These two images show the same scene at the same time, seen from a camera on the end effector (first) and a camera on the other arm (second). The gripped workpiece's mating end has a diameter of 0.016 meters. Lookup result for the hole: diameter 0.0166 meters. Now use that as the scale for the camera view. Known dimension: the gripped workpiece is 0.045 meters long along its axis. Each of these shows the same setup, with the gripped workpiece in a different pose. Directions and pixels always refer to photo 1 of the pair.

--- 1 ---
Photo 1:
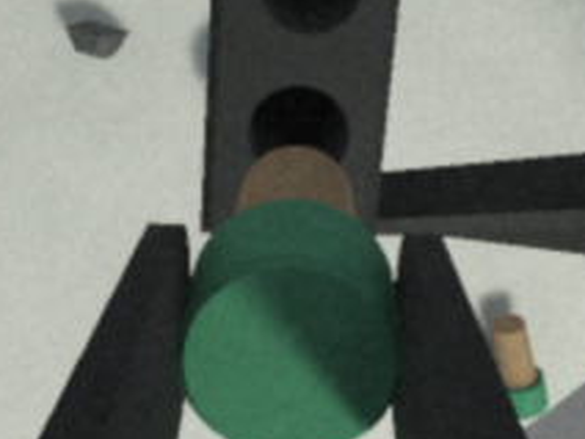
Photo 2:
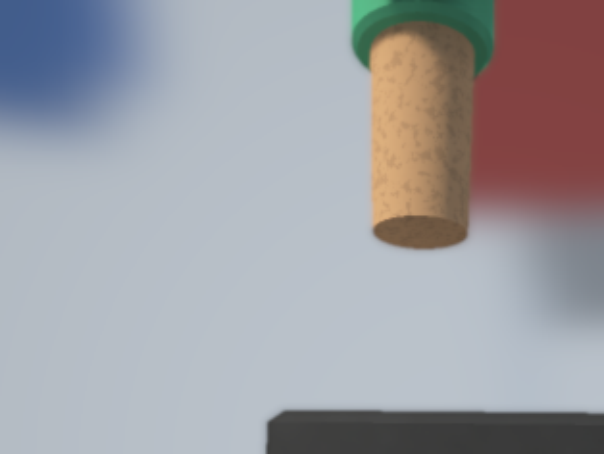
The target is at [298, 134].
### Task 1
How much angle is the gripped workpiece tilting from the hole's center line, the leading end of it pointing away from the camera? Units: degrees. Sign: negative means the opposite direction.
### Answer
0.0

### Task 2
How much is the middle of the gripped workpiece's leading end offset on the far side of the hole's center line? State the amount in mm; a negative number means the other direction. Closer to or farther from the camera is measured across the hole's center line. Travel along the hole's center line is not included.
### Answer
0.0

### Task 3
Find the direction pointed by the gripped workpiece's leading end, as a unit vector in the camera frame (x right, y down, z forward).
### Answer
[0.02, -0.35, 0.94]

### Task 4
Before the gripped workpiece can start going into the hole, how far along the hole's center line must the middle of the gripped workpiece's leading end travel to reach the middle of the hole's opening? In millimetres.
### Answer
29.1 mm

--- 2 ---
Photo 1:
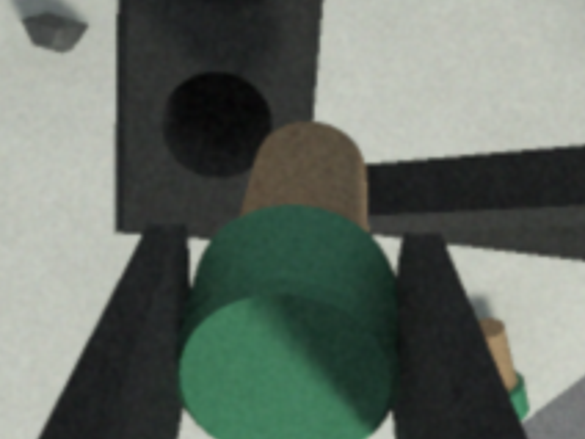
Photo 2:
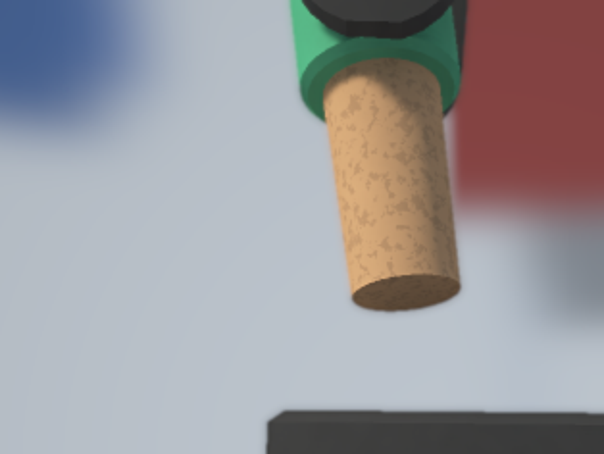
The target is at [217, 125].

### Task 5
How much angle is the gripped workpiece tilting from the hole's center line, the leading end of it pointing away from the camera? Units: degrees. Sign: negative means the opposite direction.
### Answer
-8.1

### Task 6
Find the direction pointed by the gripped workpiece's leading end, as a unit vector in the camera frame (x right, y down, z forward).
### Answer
[0.07, -0.47, 0.88]

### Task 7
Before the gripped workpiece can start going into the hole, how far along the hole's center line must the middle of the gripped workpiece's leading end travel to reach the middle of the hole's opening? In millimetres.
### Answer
15.6 mm

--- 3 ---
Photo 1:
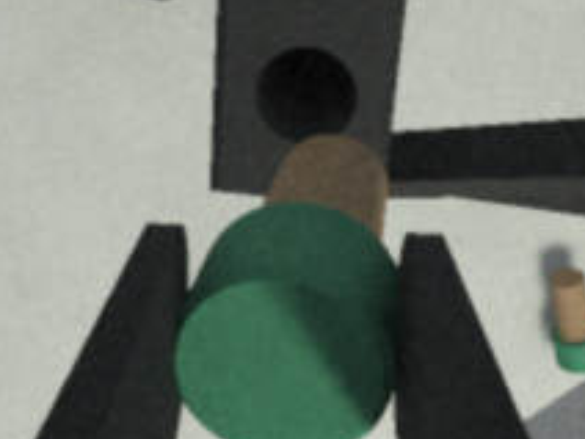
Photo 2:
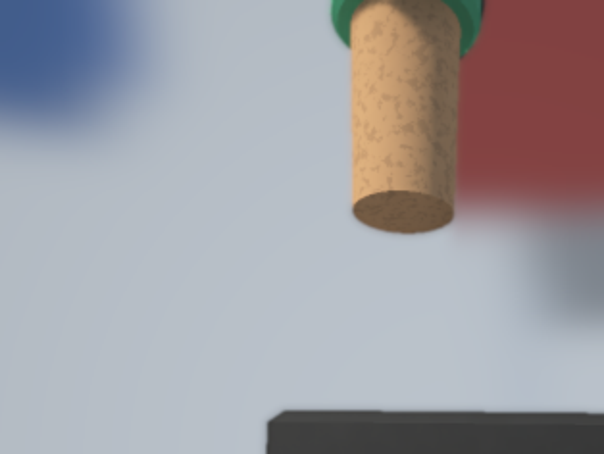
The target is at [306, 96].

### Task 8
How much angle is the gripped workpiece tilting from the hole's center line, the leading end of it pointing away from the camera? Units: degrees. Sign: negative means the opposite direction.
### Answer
-0.6

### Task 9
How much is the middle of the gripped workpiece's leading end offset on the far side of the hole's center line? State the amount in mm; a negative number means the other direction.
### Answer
1.0

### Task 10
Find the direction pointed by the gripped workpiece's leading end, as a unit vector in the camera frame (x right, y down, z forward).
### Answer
[0.15, -0.41, 0.90]

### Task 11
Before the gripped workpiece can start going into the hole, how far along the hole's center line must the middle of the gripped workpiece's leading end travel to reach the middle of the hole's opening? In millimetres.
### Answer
29.6 mm

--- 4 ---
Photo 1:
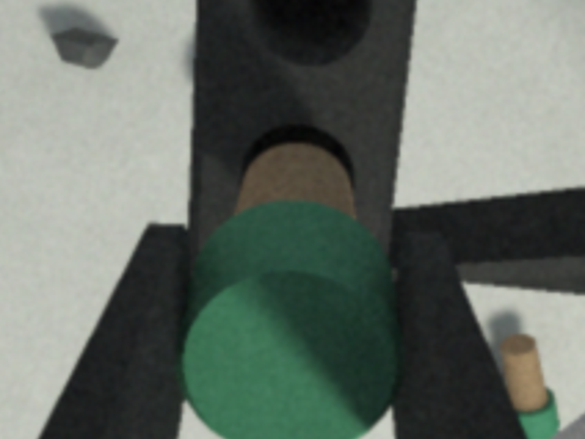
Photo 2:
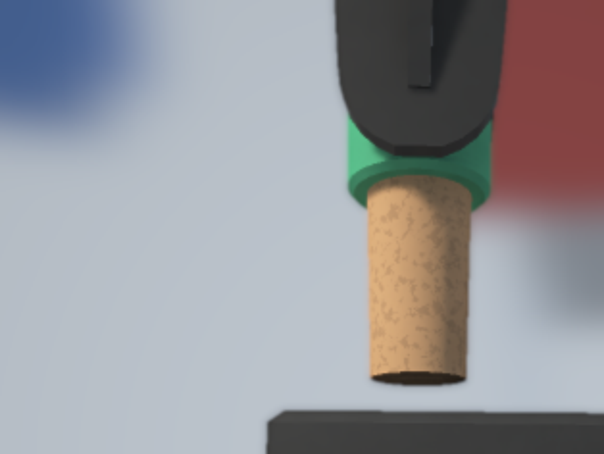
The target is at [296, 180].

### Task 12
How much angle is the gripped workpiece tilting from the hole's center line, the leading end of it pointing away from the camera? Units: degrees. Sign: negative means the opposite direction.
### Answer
-0.5

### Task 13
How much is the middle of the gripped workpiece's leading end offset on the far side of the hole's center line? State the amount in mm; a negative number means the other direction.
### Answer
0.0

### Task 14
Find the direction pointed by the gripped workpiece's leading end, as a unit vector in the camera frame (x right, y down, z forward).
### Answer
[0.02, -0.37, 0.93]

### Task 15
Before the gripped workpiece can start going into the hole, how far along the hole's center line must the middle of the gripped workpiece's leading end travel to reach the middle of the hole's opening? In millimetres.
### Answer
6.2 mm

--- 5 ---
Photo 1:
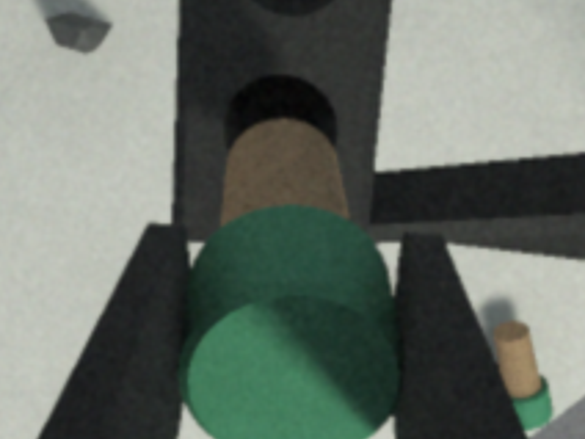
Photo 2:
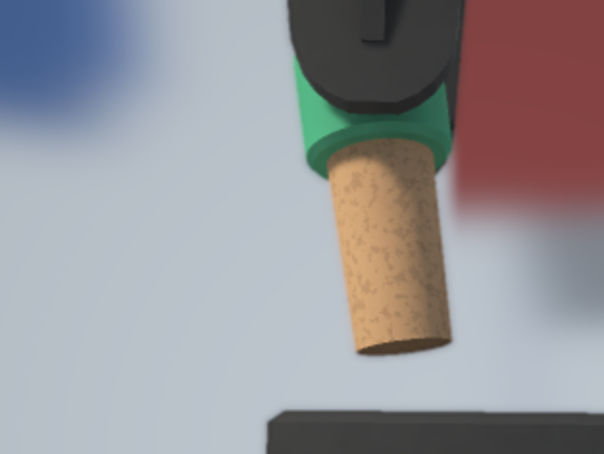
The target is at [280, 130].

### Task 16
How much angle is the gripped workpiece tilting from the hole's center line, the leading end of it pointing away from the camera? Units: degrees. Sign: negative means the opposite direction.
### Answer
-7.8

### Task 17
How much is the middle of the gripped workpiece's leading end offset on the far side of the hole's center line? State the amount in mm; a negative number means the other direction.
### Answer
2.1

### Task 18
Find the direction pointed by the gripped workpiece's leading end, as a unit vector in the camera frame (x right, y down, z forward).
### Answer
[-0.03, -0.48, 0.88]

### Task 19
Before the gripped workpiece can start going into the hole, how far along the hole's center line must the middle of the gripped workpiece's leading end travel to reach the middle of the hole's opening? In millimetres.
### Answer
11.0 mm
